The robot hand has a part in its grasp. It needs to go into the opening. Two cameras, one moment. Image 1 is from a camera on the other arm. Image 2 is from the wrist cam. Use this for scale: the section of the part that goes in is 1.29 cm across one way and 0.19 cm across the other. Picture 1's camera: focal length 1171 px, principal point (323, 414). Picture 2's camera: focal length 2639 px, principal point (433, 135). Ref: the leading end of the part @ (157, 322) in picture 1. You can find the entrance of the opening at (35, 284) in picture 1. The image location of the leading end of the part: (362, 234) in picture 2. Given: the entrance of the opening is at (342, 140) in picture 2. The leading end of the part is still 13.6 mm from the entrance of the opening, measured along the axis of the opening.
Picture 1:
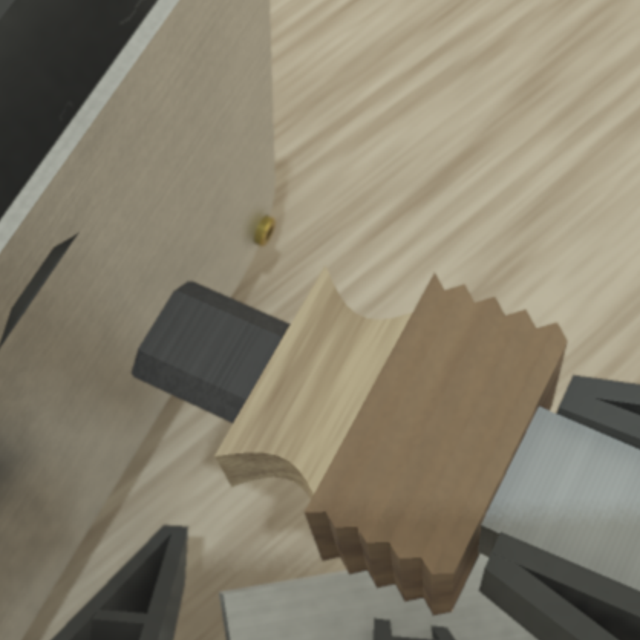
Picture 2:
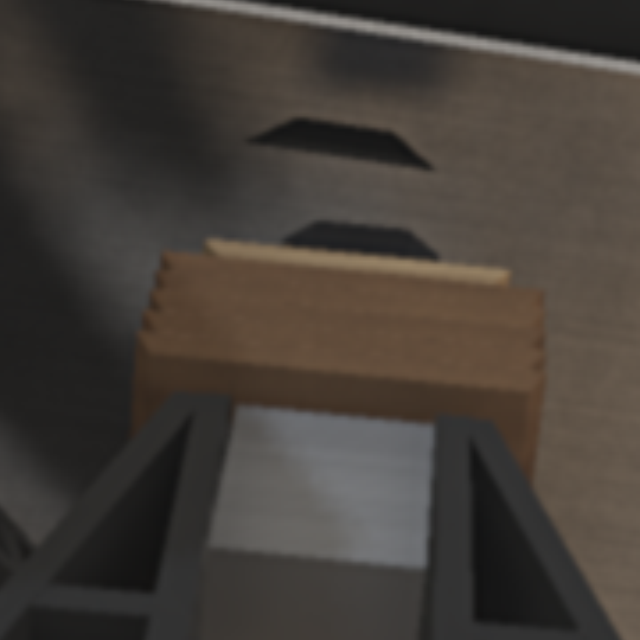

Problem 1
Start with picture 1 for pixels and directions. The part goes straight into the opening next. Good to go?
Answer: No. Tilt the part's rear end 5° to the far side, pivoting on its tip. Turn it 3° clockwise, as seen from its rear end. Move the part 2.0 mm toward the bottom of the picture and 2.0 mm to the near side. Then slide it straight in.
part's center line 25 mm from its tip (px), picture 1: (362, 415)
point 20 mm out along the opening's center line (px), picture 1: (196, 361)
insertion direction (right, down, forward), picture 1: [-0.89, -0.43, 0.15]
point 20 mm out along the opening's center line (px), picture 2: (328, 255)
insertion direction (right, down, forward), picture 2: [0.03, -0.46, 0.89]
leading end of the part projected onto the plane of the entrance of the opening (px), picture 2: (370, 157)
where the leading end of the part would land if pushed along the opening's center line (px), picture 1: (50, 271)
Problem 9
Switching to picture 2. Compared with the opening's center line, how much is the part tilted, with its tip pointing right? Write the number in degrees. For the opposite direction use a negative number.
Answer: 1
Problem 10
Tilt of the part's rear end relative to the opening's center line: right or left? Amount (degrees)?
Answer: left, 1°
